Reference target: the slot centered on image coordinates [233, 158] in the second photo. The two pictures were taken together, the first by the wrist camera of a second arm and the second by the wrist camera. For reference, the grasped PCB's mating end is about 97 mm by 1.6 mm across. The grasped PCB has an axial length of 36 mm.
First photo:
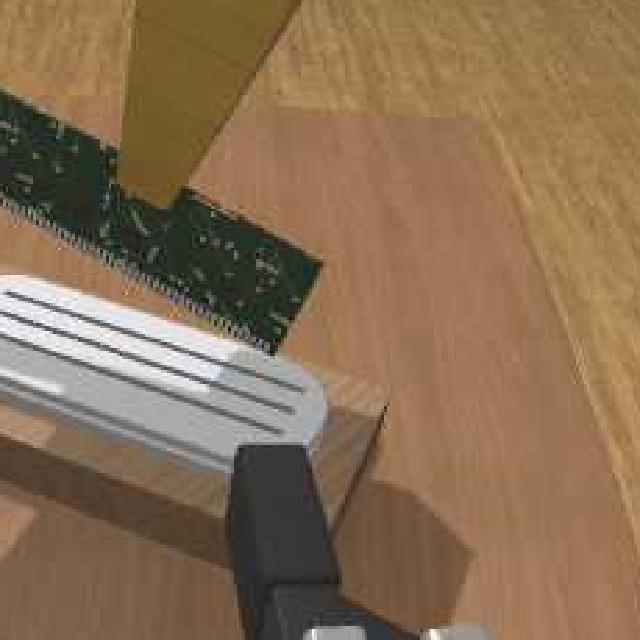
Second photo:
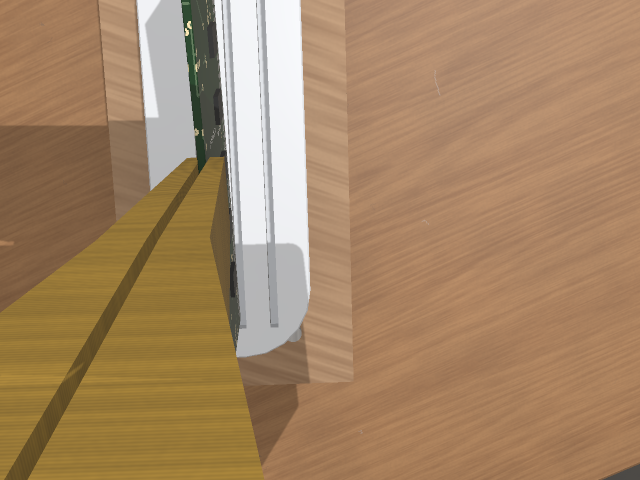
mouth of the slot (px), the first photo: (134, 357)
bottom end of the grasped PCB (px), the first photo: (117, 268)
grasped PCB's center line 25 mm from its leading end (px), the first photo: (141, 201)
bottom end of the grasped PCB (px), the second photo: (222, 142)
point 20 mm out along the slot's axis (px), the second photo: (226, 164)
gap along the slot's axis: 30 mm
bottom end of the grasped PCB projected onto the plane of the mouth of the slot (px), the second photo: (233, 136)
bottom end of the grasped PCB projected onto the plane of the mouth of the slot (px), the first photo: (116, 350)
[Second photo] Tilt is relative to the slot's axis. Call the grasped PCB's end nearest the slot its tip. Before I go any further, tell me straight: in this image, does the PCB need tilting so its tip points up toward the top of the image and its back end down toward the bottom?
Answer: No
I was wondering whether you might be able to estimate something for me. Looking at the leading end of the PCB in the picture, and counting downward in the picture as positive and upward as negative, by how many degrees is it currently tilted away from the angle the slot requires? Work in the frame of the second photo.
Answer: -16°
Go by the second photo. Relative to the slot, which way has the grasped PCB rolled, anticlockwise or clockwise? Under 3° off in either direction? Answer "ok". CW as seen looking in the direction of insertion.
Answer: ok
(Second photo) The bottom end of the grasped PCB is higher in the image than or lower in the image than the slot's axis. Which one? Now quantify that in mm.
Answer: higher, 6 mm
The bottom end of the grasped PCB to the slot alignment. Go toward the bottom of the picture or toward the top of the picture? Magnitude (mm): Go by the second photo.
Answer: down, 6 mm
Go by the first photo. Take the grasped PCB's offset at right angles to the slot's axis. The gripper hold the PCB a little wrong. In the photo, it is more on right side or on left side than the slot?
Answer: Left side
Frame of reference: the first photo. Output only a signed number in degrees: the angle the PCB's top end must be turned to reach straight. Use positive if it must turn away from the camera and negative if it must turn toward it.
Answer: 7
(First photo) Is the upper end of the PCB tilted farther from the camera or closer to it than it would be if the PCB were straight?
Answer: closer
